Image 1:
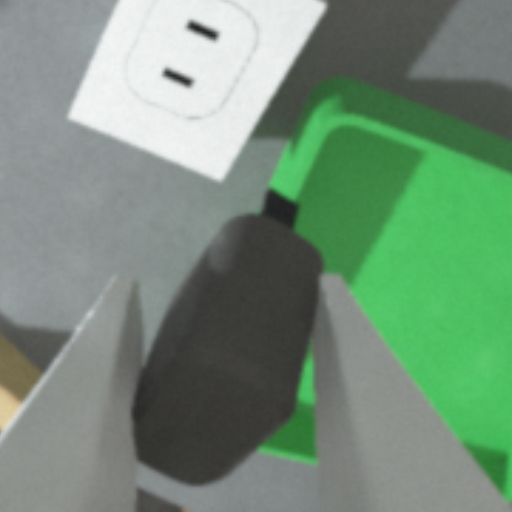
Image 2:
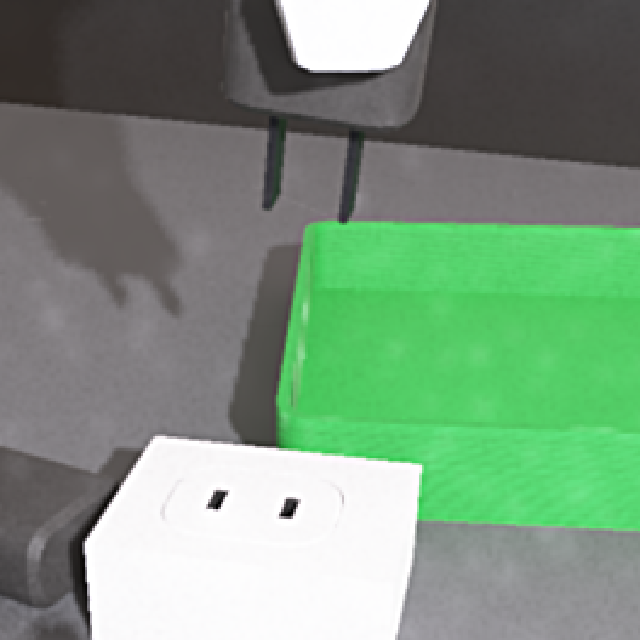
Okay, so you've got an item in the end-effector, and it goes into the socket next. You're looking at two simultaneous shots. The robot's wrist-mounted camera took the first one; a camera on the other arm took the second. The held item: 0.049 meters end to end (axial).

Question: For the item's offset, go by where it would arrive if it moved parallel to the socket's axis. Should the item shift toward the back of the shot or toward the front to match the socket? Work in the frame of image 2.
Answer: Toward the front

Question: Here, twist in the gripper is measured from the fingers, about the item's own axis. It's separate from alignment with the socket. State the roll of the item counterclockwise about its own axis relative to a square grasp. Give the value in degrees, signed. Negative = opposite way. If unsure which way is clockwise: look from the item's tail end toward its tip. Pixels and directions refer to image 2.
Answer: -29

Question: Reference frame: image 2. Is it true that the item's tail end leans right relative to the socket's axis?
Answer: yes

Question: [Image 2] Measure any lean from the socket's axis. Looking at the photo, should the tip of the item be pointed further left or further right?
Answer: It should be pointed further right.

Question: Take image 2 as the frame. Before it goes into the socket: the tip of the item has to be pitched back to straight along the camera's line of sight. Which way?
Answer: Toward the lens

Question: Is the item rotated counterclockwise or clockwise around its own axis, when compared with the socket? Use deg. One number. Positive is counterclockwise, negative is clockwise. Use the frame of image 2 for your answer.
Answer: -3

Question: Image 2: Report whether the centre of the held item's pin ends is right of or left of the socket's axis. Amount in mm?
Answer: 8.2 mm right

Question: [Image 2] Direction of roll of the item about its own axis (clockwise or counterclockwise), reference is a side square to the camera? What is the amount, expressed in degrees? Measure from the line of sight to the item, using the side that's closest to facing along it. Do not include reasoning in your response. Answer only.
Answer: 11 deg clockwise
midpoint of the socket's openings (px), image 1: (190, 54)
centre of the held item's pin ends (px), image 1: (265, 220)
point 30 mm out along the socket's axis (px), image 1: (177, 116)
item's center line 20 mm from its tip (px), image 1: (242, 292)
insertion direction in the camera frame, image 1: [0.04, -0.69, 0.72]
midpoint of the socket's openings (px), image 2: (253, 503)
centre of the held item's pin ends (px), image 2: (308, 210)
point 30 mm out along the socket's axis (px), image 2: (254, 340)
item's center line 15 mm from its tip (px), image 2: (318, 119)
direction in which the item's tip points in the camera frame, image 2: [-0.04, 0.72, 0.69]
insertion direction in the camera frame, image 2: [0.01, 0.83, 0.55]
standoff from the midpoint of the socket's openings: 44.9 mm
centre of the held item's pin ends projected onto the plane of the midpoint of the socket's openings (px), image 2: (300, 452)
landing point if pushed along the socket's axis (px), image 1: (264, 107)
